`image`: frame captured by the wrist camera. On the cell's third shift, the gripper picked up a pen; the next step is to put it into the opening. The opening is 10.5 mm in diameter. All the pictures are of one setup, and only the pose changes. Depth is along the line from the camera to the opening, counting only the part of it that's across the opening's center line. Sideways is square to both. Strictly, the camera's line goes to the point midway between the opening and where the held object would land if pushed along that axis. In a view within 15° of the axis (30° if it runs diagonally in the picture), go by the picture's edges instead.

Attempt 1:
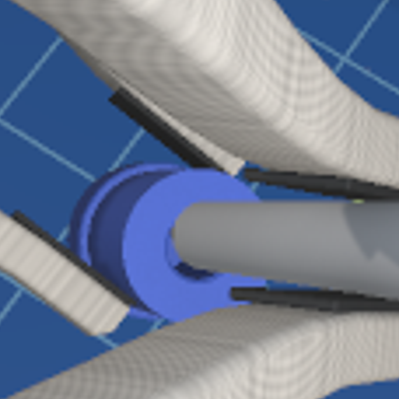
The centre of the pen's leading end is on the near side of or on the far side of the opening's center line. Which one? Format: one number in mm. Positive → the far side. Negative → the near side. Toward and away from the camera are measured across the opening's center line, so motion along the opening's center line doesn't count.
-6
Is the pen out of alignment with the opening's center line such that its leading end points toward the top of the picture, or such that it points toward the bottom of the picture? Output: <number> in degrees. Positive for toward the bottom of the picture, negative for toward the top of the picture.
0.6
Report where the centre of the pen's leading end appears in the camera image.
[171, 232]
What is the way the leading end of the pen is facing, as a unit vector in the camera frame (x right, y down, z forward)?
[-0.41, 0.03, 0.91]

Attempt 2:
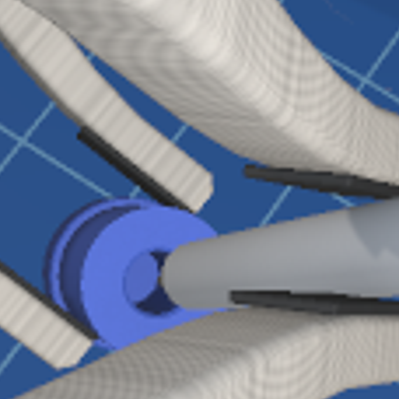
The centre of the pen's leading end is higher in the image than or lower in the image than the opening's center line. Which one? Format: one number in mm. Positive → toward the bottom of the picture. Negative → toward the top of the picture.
-1
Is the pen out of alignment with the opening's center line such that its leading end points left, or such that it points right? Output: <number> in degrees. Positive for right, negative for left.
-4.1
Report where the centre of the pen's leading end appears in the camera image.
[159, 281]
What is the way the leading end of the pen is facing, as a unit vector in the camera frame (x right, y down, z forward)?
[-0.43, 0.12, 0.90]

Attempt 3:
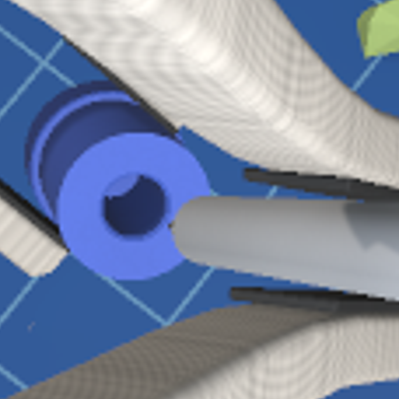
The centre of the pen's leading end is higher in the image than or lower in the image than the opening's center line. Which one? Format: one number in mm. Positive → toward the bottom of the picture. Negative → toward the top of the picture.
1
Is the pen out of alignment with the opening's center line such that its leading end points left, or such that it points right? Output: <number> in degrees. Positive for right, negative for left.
-4.5
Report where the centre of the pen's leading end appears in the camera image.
[171, 226]
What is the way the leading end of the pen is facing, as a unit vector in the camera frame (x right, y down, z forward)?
[-0.41, 0.02, 0.91]

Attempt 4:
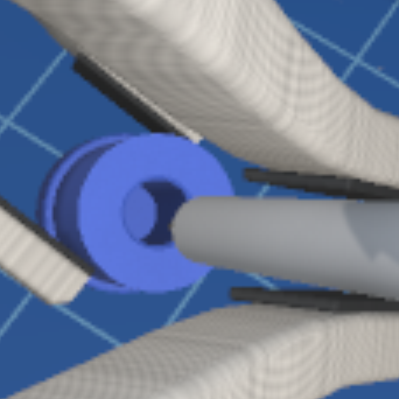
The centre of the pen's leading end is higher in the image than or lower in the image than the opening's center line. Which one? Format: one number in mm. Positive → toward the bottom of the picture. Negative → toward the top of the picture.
2
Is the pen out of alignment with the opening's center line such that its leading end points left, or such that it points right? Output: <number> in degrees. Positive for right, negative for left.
-2.1
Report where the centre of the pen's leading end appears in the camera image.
[171, 226]
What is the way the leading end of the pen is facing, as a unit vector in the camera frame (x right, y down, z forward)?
[-0.41, 0.02, 0.91]

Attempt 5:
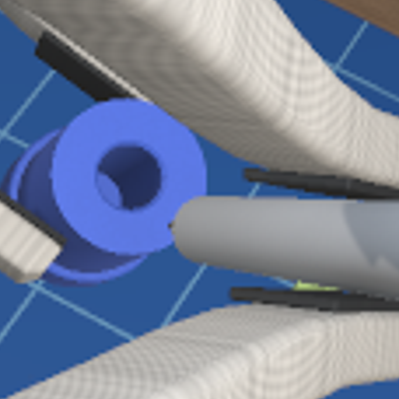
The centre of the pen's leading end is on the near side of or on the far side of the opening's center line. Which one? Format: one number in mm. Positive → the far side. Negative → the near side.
1
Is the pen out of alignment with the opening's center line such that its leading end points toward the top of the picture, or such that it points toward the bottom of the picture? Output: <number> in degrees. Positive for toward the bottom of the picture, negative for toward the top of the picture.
-7.1
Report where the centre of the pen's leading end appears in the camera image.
[171, 226]
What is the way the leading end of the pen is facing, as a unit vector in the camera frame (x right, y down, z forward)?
[-0.41, 0.02, 0.91]
